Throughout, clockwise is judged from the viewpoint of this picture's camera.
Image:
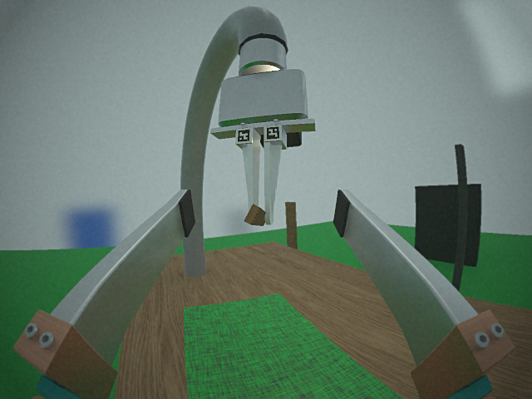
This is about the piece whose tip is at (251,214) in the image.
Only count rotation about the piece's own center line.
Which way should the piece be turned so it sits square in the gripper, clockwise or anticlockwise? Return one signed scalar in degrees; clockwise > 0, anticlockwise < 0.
-26.2
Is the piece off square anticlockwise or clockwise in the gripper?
clockwise
